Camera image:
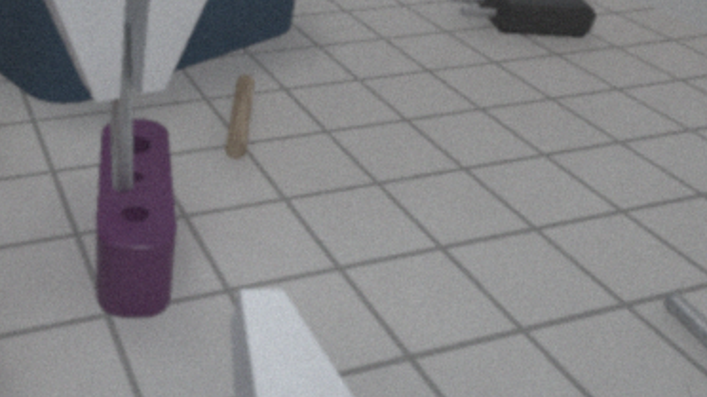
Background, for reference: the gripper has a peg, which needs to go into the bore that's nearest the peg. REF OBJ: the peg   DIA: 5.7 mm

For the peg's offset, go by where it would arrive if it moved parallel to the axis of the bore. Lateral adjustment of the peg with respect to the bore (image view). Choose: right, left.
Right
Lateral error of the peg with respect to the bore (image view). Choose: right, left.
Left
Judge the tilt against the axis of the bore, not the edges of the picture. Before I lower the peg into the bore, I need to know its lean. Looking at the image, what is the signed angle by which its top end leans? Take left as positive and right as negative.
2°
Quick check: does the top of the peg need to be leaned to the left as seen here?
No.
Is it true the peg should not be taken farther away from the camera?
Yes
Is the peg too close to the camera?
No.
